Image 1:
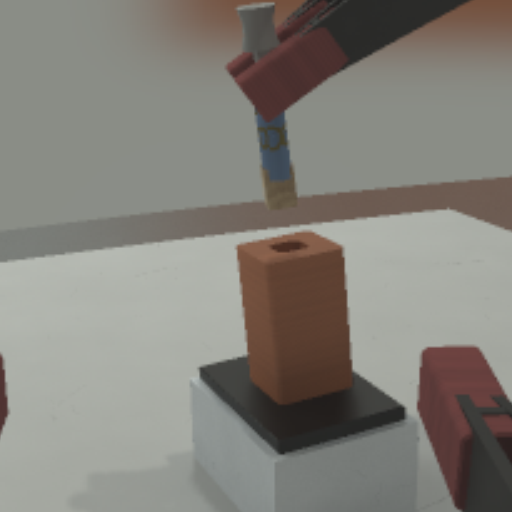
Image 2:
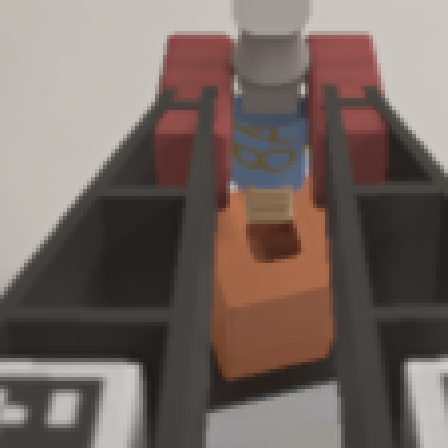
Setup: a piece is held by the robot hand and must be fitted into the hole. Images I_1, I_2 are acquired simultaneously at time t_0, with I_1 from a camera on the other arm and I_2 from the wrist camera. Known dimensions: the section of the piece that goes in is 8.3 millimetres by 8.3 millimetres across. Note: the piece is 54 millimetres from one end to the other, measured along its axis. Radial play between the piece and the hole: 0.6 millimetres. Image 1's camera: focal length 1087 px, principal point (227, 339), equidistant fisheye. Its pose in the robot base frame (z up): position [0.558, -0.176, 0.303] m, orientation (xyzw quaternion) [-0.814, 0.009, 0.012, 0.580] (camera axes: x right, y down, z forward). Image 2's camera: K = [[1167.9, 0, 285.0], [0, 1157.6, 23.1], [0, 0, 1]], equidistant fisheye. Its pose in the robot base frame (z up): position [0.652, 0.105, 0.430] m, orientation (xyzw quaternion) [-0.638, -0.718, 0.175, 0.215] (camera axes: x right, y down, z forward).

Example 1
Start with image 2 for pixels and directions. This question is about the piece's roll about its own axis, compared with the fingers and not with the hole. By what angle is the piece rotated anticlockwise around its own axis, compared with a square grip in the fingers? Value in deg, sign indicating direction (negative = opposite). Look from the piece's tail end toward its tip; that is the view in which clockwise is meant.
0.0
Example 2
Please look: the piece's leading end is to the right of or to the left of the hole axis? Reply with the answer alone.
Left
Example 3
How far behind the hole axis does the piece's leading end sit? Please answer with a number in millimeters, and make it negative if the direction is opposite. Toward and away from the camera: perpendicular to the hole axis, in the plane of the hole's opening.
1.0
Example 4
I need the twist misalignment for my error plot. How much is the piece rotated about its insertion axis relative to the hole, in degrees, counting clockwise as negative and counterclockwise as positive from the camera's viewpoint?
-15.0°
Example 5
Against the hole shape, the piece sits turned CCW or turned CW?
CW
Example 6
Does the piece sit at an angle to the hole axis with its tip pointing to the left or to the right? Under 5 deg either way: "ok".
ok
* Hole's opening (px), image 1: (288, 246)
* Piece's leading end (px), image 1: (281, 204)
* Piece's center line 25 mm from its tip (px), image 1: (269, 114)
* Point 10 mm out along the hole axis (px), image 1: (285, 211)
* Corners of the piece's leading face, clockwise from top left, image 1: (265, 203), (293, 198), (298, 206), (269, 211)
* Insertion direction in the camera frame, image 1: [0.11, 0.93, 0.35]
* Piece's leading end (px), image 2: (268, 202)
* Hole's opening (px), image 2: (273, 238)
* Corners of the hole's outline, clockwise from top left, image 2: (241, 221), (290, 211), (305, 255), (255, 266)
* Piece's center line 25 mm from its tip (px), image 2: (269, 124)
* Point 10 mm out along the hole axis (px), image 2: (276, 214)
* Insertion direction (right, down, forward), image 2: [-0.06, 0.59, 0.80]
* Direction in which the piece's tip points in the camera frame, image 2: [-0.02, 0.62, 0.78]
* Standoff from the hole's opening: 12.3 mm
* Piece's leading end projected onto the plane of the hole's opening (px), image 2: (265, 232)
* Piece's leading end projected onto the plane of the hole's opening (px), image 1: (285, 248)
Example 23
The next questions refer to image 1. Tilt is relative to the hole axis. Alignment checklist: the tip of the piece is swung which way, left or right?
right
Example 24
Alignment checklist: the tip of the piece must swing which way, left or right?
left
